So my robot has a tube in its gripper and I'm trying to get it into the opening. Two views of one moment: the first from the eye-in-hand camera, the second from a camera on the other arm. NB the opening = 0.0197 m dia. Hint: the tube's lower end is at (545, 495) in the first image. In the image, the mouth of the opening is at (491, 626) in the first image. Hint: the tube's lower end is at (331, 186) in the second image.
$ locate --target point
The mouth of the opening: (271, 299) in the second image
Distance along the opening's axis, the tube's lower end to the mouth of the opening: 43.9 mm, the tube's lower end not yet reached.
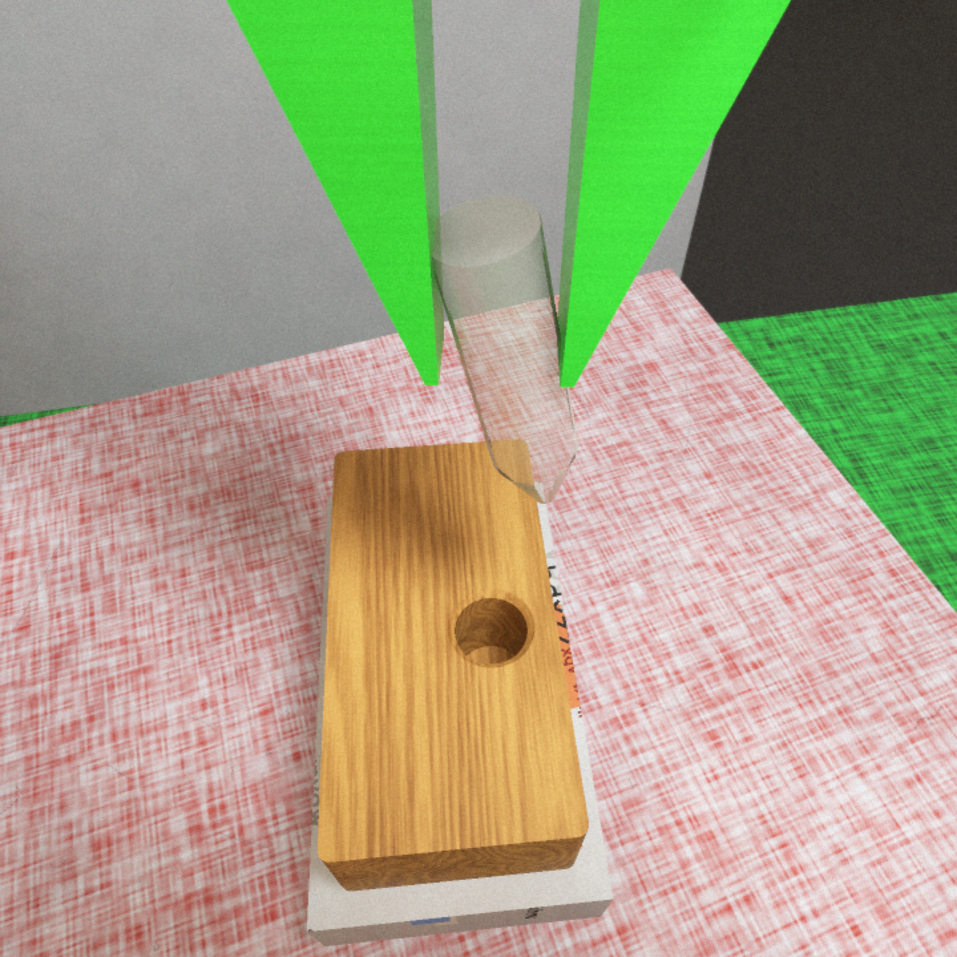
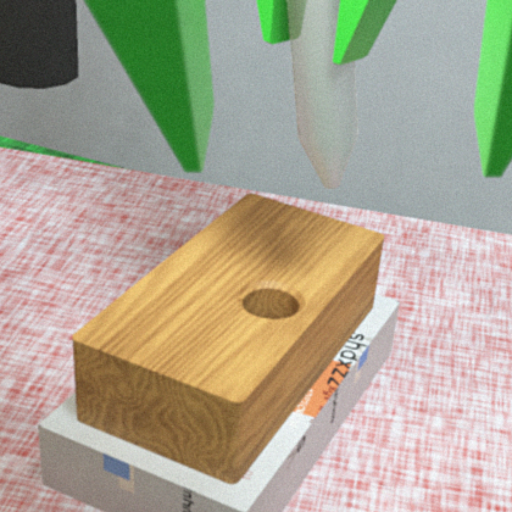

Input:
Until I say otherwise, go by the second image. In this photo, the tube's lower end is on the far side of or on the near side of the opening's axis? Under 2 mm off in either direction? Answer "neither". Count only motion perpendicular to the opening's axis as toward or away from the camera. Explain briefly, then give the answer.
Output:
The second image: tip at (331, 186), opening at (271, 299)
The first image: tip at (545, 495), opening at (491, 626)
Let g be the gap along the axis, d the offset away from the second image's camera, and s the offset to the right in the second image
s ≈ 16.2 mm
In the second image it looks 38.3 mm out along the axis: 0.83 g + 0.56 d - 0.02 s = 38.3
In the first image it looks 29.9 mm out along the axis: 0.46 g + 0.78 d + 0.42 s = 29.9
Solving: g = 44.1 mm, d = 3.6 mm
=> Far side

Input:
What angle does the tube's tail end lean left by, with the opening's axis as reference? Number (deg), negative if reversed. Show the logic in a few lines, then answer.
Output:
Tip at (331, 186)
50 mm back along its center line: (321, 29)
If it were straight, that would be at (349, 35)
The difference has a component of 28.4 px left
At about 3.36 px/mm, that's 28.4 / 3.36 = 8.5 mm
Its tail end leans asin(8.5 / 50) = 10° that way, so its tip points right
=> 10

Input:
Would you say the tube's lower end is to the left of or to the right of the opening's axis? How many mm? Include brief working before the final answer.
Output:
Tip at (331, 186), opening at (271, 299)
Gap along the axis ≈ 43.9 mm
Pushed straight in, it lands at (318, 297)
Its miss has a component of 46.5 px right
Scale that way ≈ 2.88 px/mm
Offset = 46.5 / 2.88 = 16.1 mm
=> 16.1 mm right

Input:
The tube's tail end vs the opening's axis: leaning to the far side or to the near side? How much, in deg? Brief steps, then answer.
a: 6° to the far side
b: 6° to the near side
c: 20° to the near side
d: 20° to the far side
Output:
If it were straight, the tube would be seen about 63° from end-on
It's seen about 69° from end-on
Its tail end leans 69 - 63 = 6° to the far side, so its tip points to the near side
=> a
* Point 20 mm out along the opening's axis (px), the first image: (491, 589)
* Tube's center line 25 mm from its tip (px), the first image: (528, 423)
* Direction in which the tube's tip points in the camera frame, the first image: [0.19, 0.61, 0.77]
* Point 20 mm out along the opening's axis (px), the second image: (275, 250)
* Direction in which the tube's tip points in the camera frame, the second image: [0.06, 0.89, 0.45]
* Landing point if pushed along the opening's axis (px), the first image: (535, 590)
